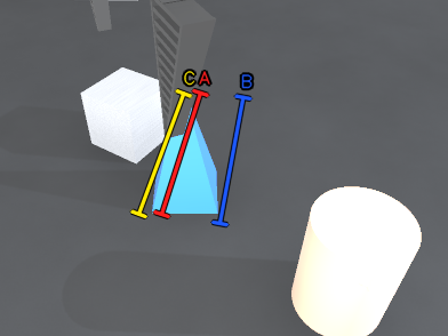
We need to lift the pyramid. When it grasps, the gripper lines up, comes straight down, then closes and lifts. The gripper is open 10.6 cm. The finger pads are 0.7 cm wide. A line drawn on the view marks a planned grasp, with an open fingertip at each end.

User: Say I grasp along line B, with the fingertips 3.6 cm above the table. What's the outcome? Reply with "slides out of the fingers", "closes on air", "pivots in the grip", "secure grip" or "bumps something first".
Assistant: closes on air
